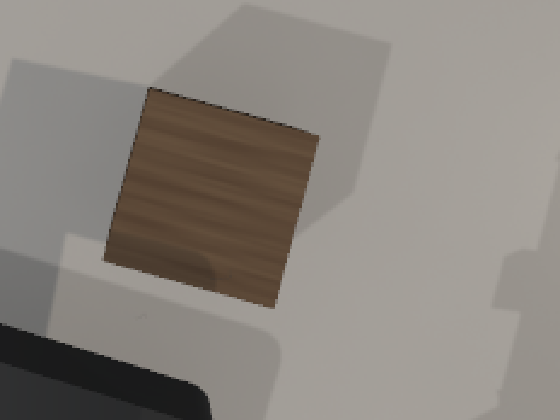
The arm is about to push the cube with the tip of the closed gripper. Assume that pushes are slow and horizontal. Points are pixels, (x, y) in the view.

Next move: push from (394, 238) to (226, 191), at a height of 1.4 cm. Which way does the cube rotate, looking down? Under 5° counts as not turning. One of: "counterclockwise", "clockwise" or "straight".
straight
